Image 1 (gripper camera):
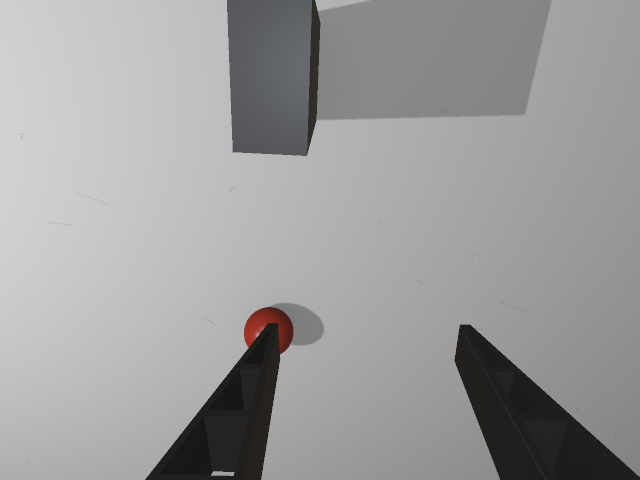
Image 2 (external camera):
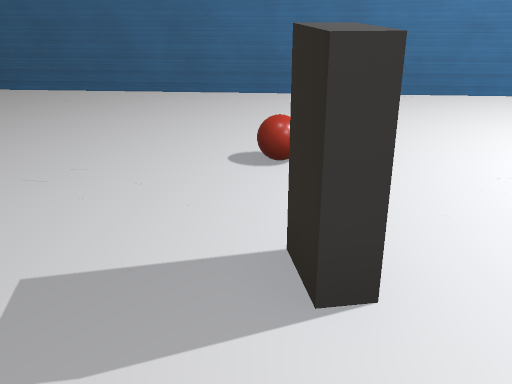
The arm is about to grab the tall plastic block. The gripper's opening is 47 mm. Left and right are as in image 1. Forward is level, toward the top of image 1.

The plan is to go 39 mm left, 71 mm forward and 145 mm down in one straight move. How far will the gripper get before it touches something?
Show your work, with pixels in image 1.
Path of the gripper's tip: (367, 342) to (276, 59)
Height above the table: 202 mm to 57 mm
After 91 mm, a finger hits the tall plastic block at (239, 152).
Answer: About 91 mm
